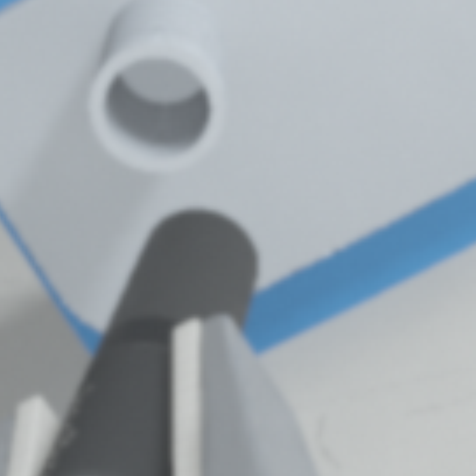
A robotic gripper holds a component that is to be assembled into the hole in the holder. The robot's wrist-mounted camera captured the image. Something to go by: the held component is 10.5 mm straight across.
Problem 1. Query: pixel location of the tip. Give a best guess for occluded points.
(201, 260)

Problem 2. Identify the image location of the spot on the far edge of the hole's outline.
(153, 158)

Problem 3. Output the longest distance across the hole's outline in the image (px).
108 px

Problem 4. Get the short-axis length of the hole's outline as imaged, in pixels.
100 px

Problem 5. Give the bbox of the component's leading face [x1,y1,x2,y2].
[146, 208, 257, 310]

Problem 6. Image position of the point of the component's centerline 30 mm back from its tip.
(138, 432)

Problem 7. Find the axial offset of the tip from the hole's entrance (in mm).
33 mm

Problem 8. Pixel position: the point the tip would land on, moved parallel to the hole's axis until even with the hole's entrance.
(207, 130)

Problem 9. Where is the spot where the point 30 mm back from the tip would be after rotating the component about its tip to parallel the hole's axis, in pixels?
(196, 433)

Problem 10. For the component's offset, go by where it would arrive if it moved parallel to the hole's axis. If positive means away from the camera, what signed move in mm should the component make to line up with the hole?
-2 mm

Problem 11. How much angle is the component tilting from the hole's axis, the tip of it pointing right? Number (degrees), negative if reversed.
8
